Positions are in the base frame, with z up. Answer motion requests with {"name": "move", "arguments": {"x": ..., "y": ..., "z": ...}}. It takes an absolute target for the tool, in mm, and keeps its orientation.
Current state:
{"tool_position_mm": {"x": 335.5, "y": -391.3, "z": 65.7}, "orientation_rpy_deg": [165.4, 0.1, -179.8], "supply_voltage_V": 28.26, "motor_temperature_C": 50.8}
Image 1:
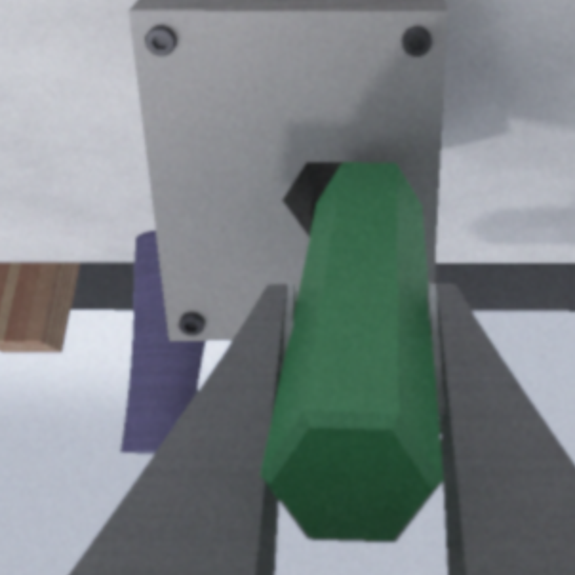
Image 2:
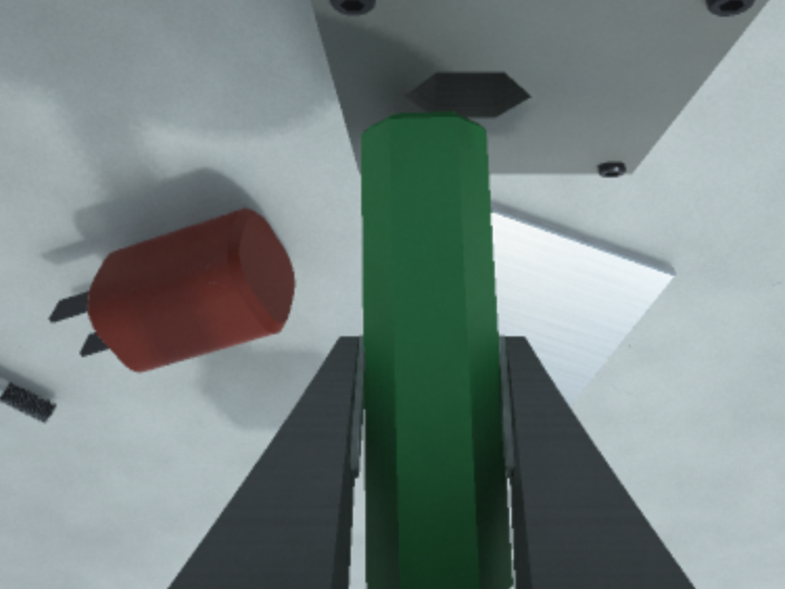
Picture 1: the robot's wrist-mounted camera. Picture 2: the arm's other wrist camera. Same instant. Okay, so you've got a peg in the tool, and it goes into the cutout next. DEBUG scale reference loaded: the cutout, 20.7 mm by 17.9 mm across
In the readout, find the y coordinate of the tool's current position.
-391.3 mm
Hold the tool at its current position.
{"name": "move", "arguments": {"x": 335.5, "y": -391.3, "z": 65.7}}
